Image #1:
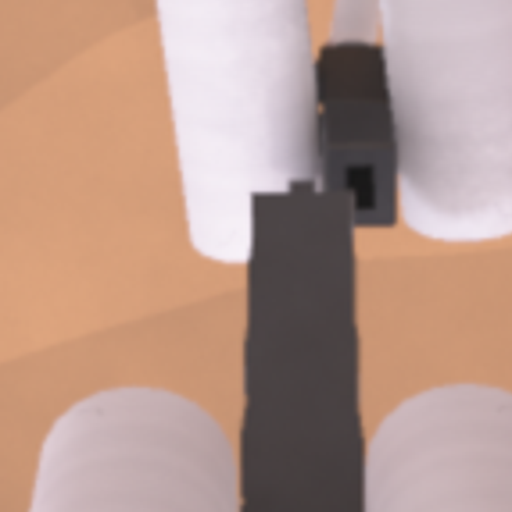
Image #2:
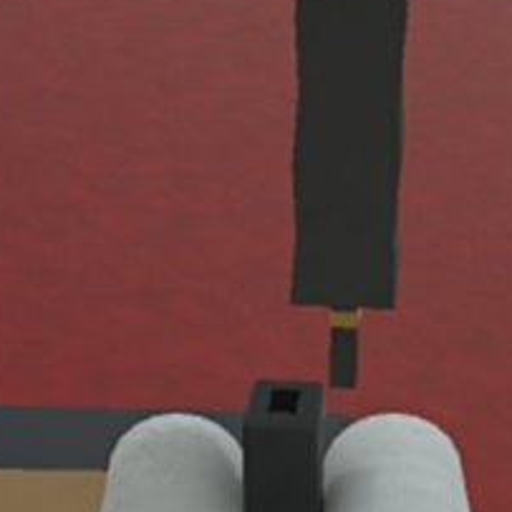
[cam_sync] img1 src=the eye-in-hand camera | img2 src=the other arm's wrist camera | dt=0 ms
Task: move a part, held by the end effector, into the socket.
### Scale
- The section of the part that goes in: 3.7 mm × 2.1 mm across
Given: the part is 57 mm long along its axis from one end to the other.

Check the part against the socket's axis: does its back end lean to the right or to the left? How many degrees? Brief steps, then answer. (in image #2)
Tip at (343, 379)
20 mm back along its center line: (350, 134)
If it were straight, that would be at (347, 140)
The difference has a component of 4.0 px to the right
At about 13.48 px/mm, that's 4.0 / 13.48 = 0.3 mm
Its back end leans asin(0.3 / 20) = 1° that way, so its tip points to the left
Answer: 1° right
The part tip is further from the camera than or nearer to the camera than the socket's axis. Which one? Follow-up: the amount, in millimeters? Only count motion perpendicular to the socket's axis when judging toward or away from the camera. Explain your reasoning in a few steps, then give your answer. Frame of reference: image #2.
Image #2: tip at (343, 379), socket at (284, 400)
Image #1: tip at (302, 198), socket at (360, 187)
Let g be the gap along the axis, d the offset away from image #2's camera, and s the offset to the right in image #2
s ≈ 4.7 mm
In image #2 it looks 1.6 mm out along the axis: 0.87 g + 0.49 d - 0.01 s = 1.6
In image #1 it looks 0.5 mm out along the axis: 0.41 g + 0.91 d + 0.01 s = 0.5
Solving: g = 2.2 mm, d = -0.5 mm
Answer: 0.5 mm nearer
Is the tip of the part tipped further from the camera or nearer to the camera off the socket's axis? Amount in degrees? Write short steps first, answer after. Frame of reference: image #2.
If it were straight, the part would be seen about 62° from end-on
It's seen about 66° from end-on
Its back end leans 66 - 62 = 4° further from the camera, so its tip points nearer to the camera
Answer: 4° nearer
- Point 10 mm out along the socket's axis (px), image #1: (364, 240)
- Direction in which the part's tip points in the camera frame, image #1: [0.03, -0.42, 0.91]
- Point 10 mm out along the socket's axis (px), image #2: (284, 286)
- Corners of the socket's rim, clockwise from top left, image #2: (272, 387), (301, 389), (296, 413), (266, 411)
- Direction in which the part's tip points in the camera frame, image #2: [-0.02, 0.96, 0.30]
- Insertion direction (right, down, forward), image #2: [0.00, 0.93, 0.37]
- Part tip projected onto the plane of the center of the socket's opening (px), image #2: (343, 403)
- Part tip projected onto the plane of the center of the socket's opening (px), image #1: (302, 187)
